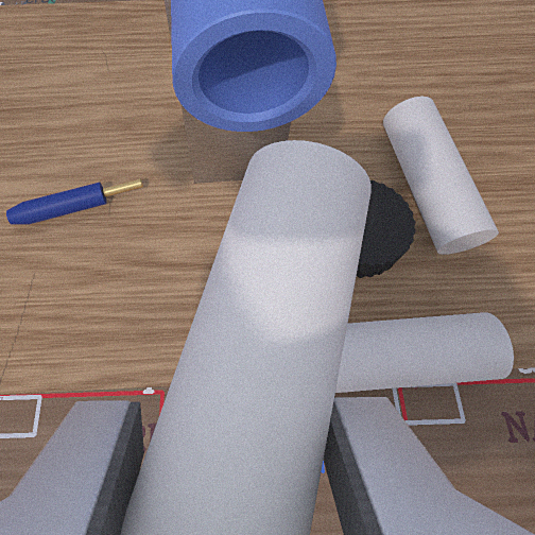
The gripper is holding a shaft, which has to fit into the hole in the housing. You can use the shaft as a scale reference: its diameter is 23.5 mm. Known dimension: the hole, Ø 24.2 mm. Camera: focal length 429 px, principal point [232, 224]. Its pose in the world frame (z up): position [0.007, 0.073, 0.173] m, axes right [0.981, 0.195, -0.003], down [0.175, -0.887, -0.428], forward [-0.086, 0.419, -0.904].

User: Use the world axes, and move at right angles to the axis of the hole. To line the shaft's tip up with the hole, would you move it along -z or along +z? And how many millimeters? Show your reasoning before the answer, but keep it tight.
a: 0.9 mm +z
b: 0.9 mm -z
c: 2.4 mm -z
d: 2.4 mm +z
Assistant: Move right ≈ -7.6 mm, along [0.95, 0.26, 0.19]
Move to the far side ≈ -0.6 mm, along [0.18, 0.05, -0.98]
z: -7.6 × 0.19 + -0.6 × -0.98 = -0.9 mm
Final answer: b

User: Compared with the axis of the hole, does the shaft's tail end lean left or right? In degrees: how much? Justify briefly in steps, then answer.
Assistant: Leading end at [307, 182]
50 mm back along its center line: [230, 471]
If it were straight, that would be at [359, 487]
The difference has a component of 123.7 px left
At about 7.19 px/mm, that's 123.7 / 7.19 = 17.2 mm
Its tail end leans asin(17.2 / 50) = 20° that way, so its leading end points right
Final answer: 20 deg left

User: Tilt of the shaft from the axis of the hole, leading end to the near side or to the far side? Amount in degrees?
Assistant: 8 deg to the far side

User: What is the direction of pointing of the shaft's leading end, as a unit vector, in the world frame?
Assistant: [0.10, 0.99, -0.06]

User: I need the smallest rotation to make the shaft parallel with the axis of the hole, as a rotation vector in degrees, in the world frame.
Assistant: [3, 1, 21]

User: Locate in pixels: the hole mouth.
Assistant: [254, 82]

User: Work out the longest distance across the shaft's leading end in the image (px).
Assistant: 125

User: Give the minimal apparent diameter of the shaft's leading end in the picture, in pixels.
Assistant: 72

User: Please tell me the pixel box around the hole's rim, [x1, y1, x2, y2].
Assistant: [199, 36, 309, 118]

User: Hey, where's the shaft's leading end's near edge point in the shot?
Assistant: [306, 141]

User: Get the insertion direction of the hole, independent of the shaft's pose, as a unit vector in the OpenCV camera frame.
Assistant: [-0.07, -0.90, 0.43]

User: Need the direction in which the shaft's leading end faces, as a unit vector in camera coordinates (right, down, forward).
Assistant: [0.29, -0.84, 0.46]

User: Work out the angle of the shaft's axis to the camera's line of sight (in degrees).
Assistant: 55

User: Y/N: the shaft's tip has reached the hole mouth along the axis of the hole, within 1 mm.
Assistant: no

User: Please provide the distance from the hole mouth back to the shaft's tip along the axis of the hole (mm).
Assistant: 26.7

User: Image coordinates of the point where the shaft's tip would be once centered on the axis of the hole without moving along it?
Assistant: [267, 187]

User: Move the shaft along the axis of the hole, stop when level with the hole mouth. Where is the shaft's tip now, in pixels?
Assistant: [289, 77]
